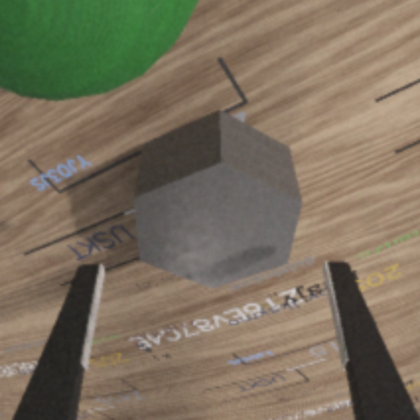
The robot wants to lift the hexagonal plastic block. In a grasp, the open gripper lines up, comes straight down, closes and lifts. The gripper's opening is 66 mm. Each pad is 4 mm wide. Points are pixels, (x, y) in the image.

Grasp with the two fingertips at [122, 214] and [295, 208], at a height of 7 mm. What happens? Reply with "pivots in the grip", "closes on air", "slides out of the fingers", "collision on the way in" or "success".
success
